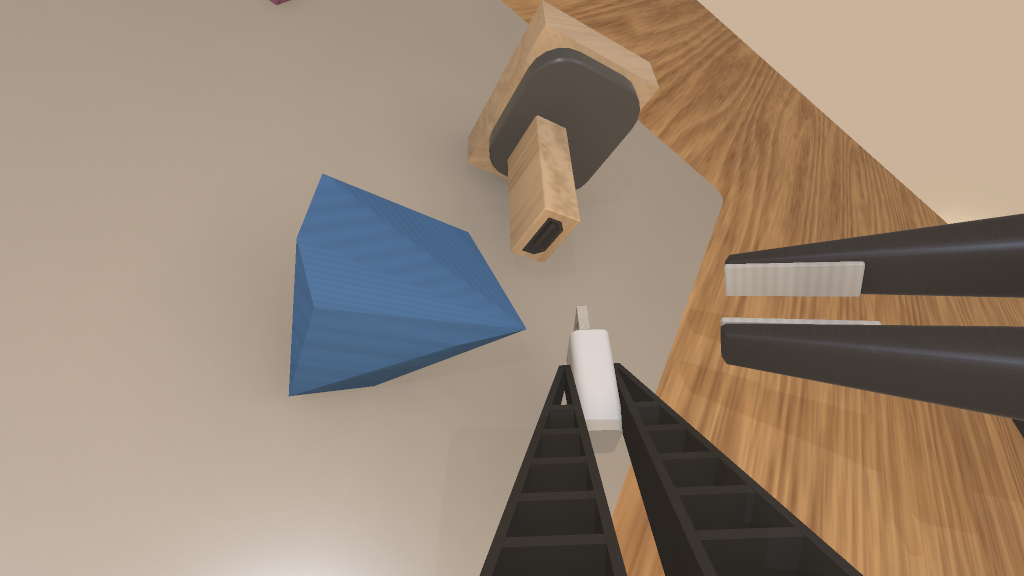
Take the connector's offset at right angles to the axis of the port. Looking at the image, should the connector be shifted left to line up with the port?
Yes

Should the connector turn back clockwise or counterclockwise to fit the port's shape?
clockwise

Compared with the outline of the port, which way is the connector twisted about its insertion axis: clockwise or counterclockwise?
It's twisted counterclockwise.

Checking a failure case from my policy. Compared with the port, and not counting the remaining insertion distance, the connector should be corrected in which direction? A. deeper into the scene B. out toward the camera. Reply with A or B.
B
